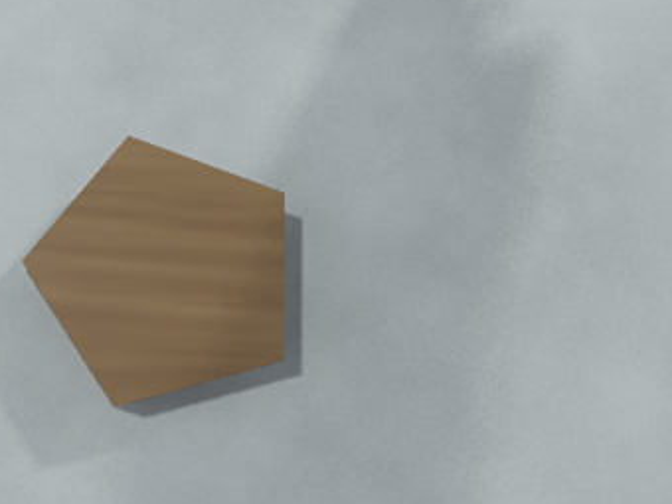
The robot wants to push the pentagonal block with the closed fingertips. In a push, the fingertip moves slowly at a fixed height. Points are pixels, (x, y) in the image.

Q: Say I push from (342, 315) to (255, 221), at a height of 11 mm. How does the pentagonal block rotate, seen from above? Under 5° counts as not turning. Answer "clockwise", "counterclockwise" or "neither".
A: counterclockwise
